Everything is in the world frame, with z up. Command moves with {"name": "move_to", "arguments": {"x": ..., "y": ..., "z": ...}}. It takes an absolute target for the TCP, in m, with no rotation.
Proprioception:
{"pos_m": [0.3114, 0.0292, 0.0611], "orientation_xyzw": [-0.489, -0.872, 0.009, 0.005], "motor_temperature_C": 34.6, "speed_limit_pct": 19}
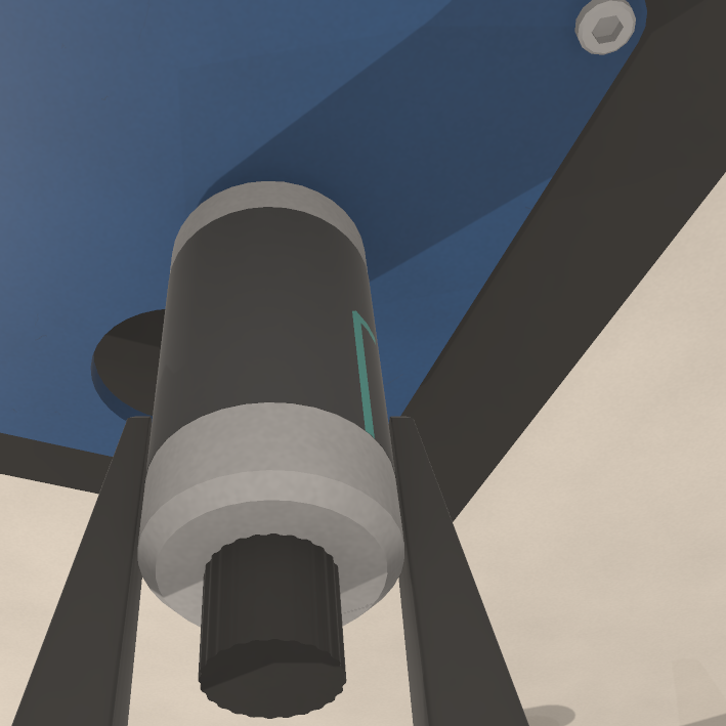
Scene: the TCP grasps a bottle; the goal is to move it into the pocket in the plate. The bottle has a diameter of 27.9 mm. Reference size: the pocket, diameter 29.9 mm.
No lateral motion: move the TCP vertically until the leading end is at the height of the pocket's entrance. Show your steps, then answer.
Now at [0.3114, 0.0292, 0.0611]
Move by [0.0000, 0.0000, -0.0016]
x: 0.3114 + 0.0000 = 0.3114
y: 0.0292 + 0.0000 = 0.0292
z: 0.0611 - 0.0016 = 0.0595
=> {"name": "move_to", "arguments": {"x": 0.3114, "y": 0.0292, "z": 0.0595}}

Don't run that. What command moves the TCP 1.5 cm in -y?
{"name": "move_to", "arguments": {"x": 0.3114, "y": 0.0142, "z": 0.0611}}
